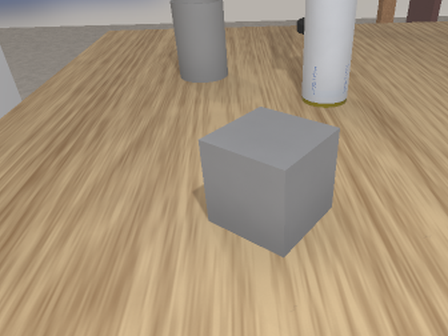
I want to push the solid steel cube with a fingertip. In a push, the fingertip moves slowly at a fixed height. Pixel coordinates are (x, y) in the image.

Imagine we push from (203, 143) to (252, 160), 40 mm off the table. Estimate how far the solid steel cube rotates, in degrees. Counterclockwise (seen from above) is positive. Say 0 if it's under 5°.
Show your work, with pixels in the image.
In the image, it goes mostly right.
The center of mass is at (271, 176). Projected to the push's height, it's at (271, 166).
The push's line passes through the center of mass.
Pushing right, through the center of mass, slides it with almost no turn.
Answer: 0
